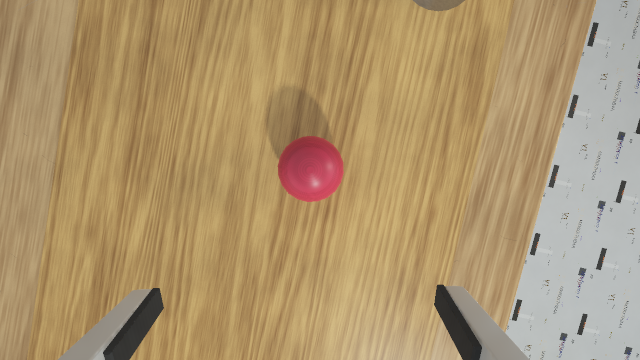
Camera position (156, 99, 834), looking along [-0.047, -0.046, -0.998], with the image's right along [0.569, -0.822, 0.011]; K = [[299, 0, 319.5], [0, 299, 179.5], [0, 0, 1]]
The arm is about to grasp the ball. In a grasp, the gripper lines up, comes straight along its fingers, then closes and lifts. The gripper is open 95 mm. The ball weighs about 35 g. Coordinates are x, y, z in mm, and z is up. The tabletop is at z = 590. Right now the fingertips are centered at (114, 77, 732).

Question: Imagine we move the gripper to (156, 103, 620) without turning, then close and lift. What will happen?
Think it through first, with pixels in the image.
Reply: Open fingertips: (244, 158) and (377, 157)
Their height above the table: 30 mm
Way in: clear.
The fingers overlap it by 20 mm from their tips.
Width at the pads: 45 mm
Once gripped, the pads press on it about 15° from head-on.
Weight: about 35 g
Center of mass: (310, 169)
The pads can hold that.
Answer: It's held firmly, and lifts cleanly.

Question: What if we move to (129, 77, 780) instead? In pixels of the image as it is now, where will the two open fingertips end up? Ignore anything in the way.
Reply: (72, 352) and (580, 345)

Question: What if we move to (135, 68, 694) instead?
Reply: (245, 236) and (444, 234)
